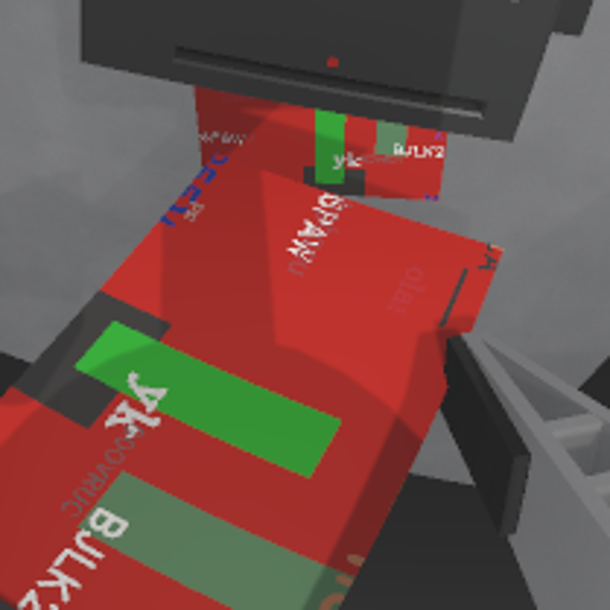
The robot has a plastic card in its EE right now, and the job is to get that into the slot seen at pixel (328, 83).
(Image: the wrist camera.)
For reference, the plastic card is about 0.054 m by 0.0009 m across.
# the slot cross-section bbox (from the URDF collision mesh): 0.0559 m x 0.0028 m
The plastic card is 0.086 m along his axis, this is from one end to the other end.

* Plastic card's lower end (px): (354, 202)
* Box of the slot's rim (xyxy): [173, 47, 484, 115]
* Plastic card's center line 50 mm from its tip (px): (210, 426)
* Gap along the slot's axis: 14.5 mm
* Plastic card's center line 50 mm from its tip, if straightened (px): (310, 459)
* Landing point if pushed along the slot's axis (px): (362, 146)

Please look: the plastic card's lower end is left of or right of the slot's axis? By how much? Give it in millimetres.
Right, 7.7 mm

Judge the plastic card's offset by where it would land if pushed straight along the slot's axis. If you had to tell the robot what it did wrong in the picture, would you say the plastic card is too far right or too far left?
I'd say it's too far right.

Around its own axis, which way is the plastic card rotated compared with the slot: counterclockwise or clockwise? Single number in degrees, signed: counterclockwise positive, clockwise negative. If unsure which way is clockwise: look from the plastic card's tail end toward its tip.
5

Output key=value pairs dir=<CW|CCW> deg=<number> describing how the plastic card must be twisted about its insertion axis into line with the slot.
dir=CW deg=5

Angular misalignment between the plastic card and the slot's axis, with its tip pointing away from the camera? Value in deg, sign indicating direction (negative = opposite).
0

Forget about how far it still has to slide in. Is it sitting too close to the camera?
No

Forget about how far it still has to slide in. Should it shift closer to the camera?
Yes

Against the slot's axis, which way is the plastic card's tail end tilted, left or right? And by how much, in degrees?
Left, 16°

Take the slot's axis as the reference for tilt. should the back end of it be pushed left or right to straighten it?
right
